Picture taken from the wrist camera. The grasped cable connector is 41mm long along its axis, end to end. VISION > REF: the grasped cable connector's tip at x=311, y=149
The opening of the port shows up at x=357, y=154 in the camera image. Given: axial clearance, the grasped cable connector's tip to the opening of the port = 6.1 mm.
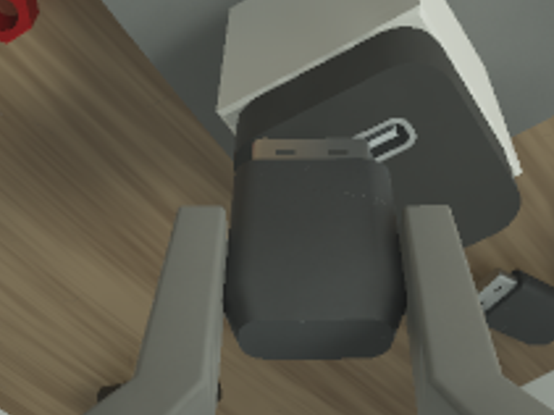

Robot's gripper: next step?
Twist the grasped cable connector 32° counterclockwise, as seen from its tail end. Shift the grasped cable connector 7.7 mm right and 6.5 mm away from the camera. Then slide it straight in.
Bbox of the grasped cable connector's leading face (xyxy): [252, 137, 369, 160]
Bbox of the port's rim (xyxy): [306, 123, 409, 182]
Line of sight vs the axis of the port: 38°
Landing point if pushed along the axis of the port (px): x=310, y=127
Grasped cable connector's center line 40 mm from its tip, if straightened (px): x=317, y=339
